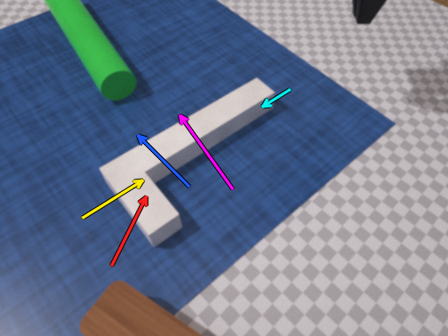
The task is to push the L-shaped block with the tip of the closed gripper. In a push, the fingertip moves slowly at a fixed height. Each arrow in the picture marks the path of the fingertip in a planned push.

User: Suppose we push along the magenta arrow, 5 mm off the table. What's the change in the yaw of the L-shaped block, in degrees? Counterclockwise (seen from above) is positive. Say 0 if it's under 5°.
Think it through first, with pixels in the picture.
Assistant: The push goes from (232, 188) to (180, 115).
In the picture, it goes mostly up.
The center of mass is at (186, 149).
The push's line passes right of the center of mass.
Pushing up, right of the center of mass, turns it counterclockwise.
Answer: 33
